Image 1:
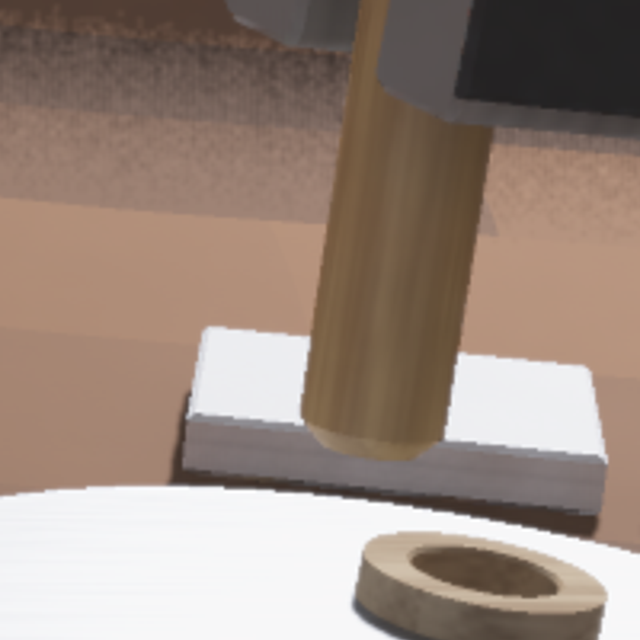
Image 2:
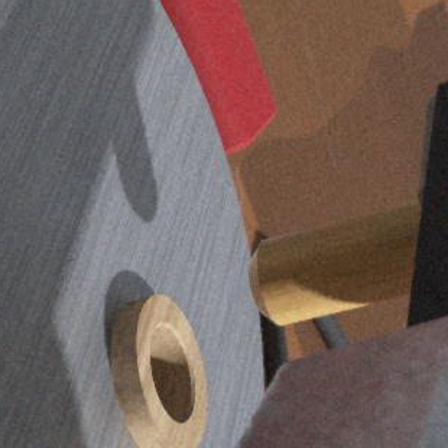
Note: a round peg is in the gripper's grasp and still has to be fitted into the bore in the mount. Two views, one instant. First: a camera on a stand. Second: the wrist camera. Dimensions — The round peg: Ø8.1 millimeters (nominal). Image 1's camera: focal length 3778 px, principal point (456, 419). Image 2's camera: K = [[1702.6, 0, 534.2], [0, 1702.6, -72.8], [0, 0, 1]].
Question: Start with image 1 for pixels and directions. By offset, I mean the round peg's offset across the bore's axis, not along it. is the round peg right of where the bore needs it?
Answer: no

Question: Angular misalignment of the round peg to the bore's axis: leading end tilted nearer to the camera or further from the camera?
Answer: Nearer

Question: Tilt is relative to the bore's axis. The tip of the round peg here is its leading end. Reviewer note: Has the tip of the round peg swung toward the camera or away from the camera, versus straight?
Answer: The tip has swung 2° toward the camera.

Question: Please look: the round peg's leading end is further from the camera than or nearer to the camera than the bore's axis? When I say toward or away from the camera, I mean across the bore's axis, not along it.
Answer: Nearer

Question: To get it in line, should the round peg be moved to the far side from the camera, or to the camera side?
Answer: To the far side from the camera, 5.3 mm.
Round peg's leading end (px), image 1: (368, 448)
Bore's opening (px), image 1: (485, 570)
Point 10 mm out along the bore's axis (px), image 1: (519, 401)
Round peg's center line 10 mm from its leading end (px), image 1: (396, 269)
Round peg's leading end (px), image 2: (259, 285)
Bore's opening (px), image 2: (173, 372)
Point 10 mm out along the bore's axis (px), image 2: (275, 344)
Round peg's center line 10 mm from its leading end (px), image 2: (360, 261)
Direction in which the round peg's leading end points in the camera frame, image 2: [-0.96, 0.25, 0.11]
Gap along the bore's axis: 7.0 mm
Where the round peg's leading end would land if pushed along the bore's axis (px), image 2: (191, 304)
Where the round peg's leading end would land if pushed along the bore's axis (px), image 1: (345, 569)
